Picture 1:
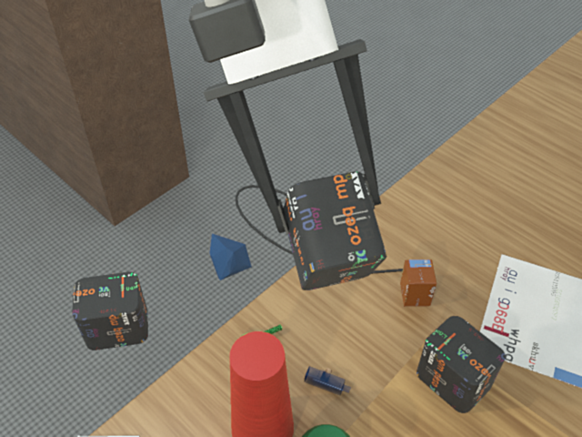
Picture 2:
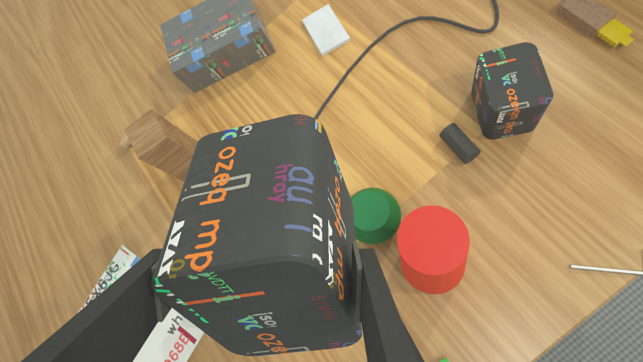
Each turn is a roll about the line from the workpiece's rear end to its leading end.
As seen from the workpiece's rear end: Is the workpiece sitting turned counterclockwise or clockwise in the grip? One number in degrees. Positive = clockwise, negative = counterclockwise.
-16
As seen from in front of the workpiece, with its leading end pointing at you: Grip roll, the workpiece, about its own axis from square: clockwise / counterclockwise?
Clockwise
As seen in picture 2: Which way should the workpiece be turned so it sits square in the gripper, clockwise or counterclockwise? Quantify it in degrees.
Clockwise, 16°
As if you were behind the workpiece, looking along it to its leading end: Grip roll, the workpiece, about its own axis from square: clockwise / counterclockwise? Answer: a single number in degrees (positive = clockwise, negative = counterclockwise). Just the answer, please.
-16
